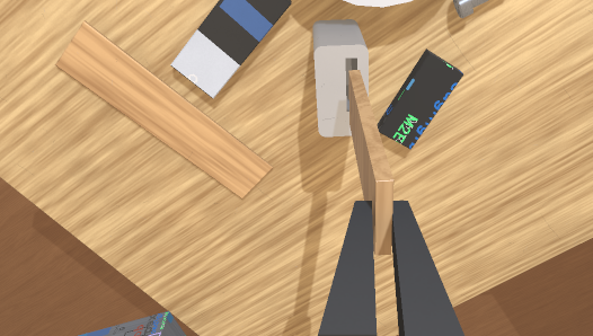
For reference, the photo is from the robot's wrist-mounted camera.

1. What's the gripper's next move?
It's lined up and straight, so slide it straight in.
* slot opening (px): (351, 85)
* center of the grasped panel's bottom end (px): (354, 98)
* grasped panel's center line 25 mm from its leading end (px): (359, 119)
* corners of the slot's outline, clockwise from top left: (345, 58), (357, 57), (358, 111), (346, 111)
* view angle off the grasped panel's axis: 20°
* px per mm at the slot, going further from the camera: 2.1
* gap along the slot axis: 16 mm
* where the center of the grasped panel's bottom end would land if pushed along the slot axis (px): (351, 86)
